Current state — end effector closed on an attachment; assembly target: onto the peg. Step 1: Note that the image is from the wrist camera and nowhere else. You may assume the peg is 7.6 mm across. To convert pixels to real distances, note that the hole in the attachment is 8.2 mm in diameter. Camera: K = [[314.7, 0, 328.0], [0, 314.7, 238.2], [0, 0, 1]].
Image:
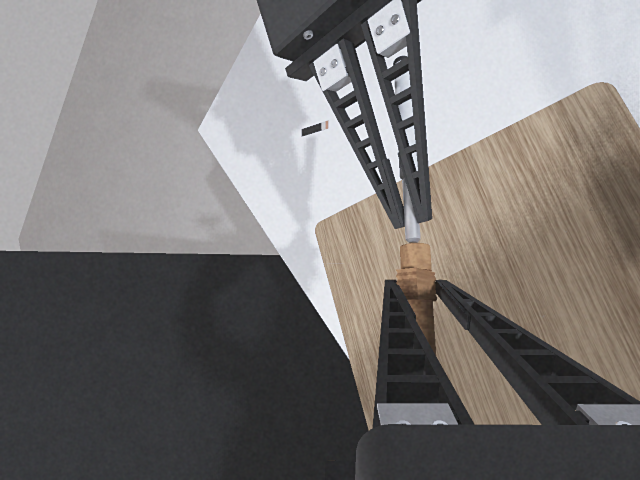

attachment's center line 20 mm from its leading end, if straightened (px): [417, 285]
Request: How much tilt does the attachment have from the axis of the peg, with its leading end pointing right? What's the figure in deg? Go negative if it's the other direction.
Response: 0.6
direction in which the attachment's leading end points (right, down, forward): [0.02, -0.97, 0.25]
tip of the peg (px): [413, 242]
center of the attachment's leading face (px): [414, 246]
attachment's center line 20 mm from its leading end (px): [416, 285]
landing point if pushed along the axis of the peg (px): [414, 241]
